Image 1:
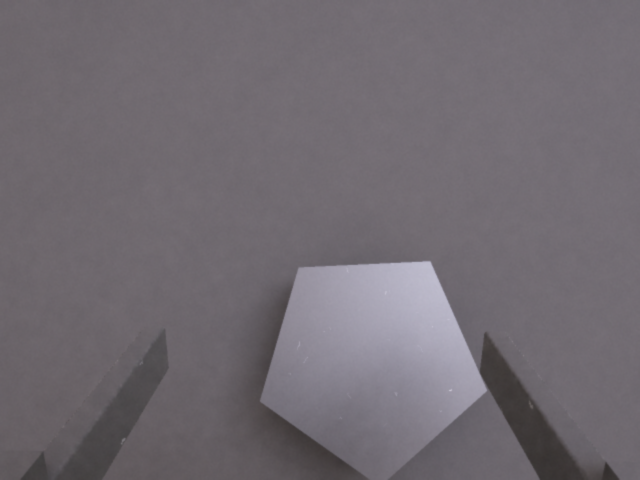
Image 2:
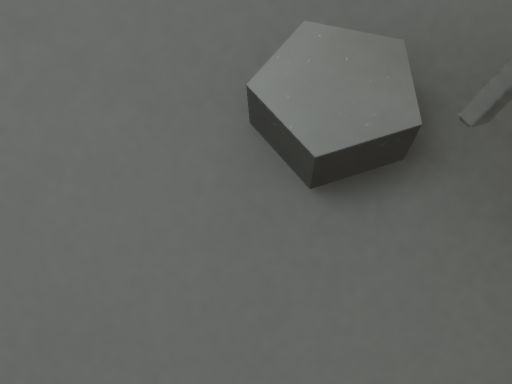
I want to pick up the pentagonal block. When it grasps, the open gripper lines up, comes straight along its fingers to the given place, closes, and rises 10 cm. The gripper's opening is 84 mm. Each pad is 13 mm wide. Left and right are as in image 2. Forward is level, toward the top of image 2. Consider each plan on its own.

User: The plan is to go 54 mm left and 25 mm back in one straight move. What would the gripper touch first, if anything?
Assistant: Nothing

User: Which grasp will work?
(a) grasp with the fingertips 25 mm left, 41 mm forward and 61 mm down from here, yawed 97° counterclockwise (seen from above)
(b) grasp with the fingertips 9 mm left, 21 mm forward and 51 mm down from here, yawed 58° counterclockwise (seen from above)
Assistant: (b)

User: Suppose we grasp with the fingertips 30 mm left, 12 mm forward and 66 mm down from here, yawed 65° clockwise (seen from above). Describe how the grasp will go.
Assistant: A finger hits the pentagonal block on the way in.
